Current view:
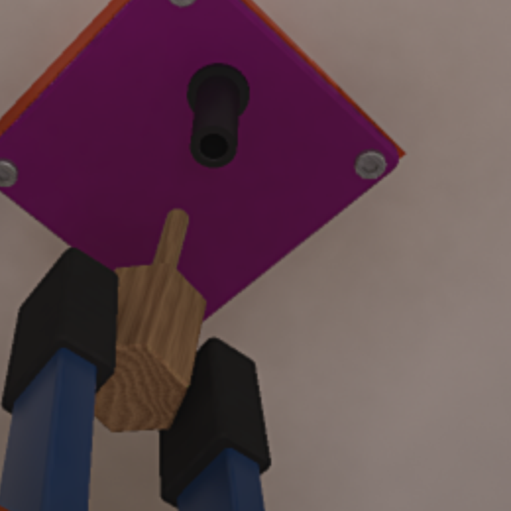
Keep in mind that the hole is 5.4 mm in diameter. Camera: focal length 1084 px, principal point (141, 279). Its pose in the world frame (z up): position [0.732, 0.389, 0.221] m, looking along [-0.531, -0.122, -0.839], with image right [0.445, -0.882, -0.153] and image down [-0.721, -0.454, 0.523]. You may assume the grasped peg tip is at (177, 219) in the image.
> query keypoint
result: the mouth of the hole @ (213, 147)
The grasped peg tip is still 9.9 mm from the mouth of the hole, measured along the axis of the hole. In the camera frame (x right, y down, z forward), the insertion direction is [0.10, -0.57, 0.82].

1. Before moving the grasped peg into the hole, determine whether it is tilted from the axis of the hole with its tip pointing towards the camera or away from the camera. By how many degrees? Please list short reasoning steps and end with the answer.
Tip at (177, 219)
50 mm back along its center line: (132, 376)
If it were straight, that would be at (155, 391)
The difference has a component of 12.1 px towards the camera
At about 5.02 px/mm, that's 12.1 / 5.02 = 2.4 mm
Its back end leans asin(2.4 / 50) = 3° that way, so its tip points away from the camera
Answer: away, 3°

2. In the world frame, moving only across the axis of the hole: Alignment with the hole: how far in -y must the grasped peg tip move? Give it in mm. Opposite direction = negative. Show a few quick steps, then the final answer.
Move right ≈ 5.2 mm, along [0.38, -0.92, -0.06]
Move away from the camera ≈ -10.7 mm, along [-0.92, -0.38, -0.05]
y: 5.2 × -0.92 + -10.7 × -0.38 = -0.7 mm
Answer: +0.7

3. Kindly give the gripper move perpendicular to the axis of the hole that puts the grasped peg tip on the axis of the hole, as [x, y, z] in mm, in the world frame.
[11.9, -0.7, 0.2]

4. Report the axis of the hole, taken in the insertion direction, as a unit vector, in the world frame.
[0.02, 0.07, -1.00]

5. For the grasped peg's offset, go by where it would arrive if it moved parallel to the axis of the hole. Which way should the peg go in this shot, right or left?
It should go right.

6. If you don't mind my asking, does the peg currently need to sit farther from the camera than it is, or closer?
closer

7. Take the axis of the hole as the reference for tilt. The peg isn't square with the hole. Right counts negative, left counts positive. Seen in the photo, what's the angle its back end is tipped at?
4°
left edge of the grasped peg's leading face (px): (166, 217)
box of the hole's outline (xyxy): [199, 134, 227, 159]
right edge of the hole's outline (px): (227, 148)
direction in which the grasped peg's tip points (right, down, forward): [0.16, -0.52, 0.84]
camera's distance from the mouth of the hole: 20.9 cm
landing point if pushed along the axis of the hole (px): (181, 192)
